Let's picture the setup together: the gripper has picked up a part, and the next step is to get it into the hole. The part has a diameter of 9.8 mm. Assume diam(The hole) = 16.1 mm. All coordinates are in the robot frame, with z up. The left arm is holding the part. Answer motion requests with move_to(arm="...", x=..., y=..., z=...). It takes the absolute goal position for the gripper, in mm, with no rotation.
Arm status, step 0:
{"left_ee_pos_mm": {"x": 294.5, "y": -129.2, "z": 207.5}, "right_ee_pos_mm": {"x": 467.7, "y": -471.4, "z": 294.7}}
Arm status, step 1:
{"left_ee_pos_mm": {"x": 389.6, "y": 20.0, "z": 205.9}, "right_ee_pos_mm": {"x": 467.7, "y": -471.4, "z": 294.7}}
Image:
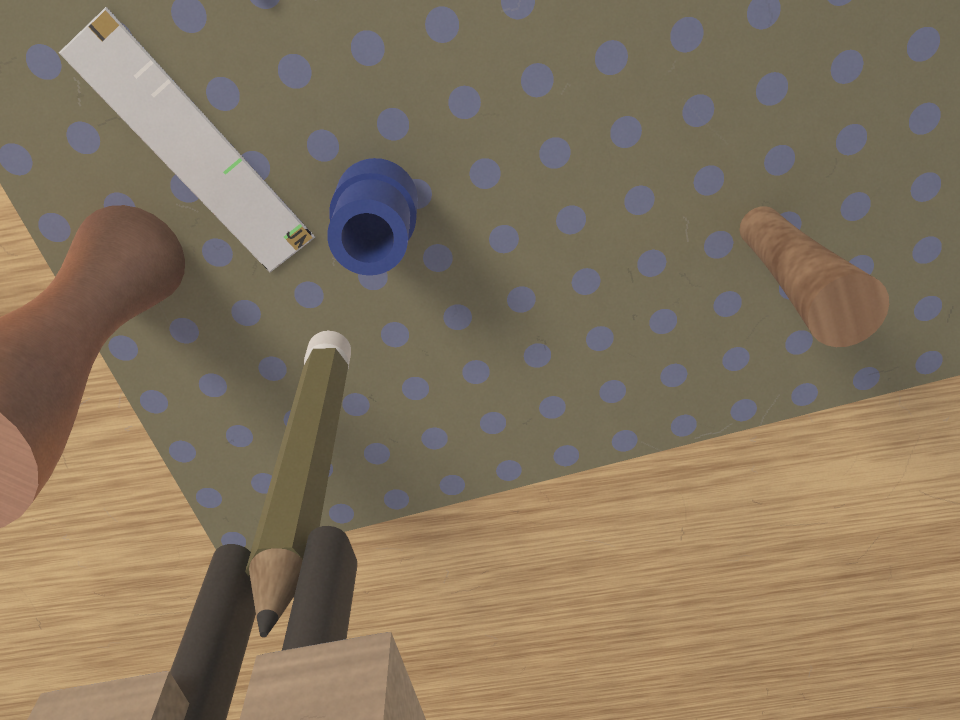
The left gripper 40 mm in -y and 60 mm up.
move_to(arm="left", x=389.6, y=-20.0, z=265.9)
